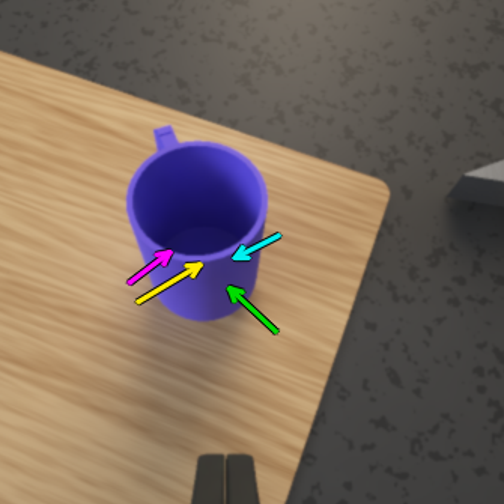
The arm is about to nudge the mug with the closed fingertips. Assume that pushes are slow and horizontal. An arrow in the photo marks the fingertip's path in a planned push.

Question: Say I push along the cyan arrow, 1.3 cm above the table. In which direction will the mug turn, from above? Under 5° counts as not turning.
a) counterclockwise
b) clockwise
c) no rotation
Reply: b
